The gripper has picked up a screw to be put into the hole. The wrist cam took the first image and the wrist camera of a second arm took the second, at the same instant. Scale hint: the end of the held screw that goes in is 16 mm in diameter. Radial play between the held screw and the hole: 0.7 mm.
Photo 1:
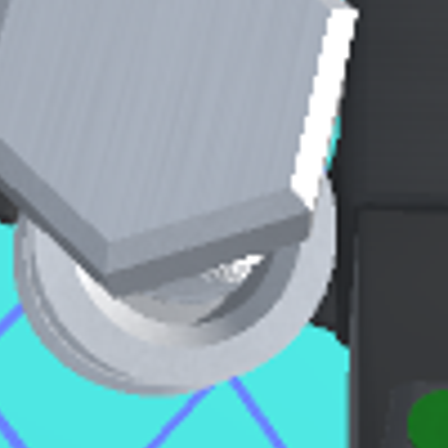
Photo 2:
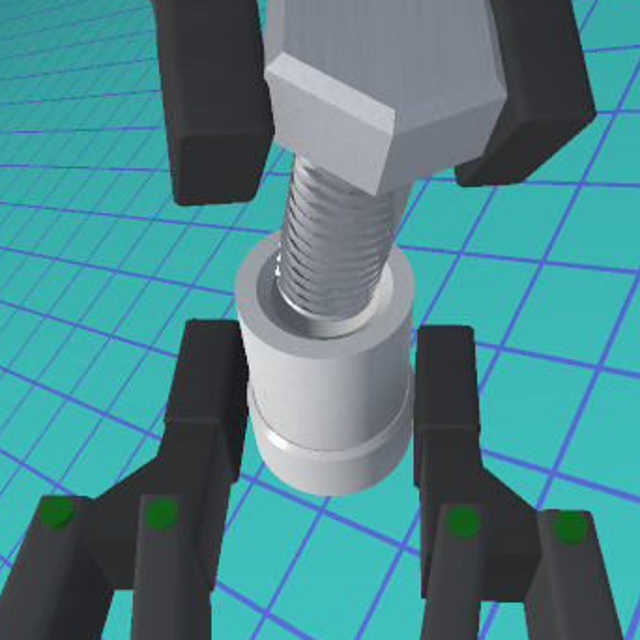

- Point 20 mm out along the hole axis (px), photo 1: (209, 213)

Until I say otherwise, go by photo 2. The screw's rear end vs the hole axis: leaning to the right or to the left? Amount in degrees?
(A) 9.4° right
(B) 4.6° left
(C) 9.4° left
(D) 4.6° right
A

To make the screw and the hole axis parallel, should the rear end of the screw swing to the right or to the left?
Left
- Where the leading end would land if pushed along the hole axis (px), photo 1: (185, 222)
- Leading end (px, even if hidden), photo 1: (186, 221)
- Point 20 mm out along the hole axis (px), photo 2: (318, 192)
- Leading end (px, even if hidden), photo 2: (326, 280)

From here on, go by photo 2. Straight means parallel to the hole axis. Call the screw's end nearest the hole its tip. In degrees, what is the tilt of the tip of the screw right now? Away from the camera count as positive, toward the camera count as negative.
+7.0°
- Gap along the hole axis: 2 mm
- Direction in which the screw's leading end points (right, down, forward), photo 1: [-0.01, 0.38, 0.92]
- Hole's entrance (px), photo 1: (186, 228)
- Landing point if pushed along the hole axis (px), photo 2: (326, 286)
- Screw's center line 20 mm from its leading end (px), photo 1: (176, 168)
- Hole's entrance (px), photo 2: (324, 284)
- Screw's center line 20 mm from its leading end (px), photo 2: (345, 199)
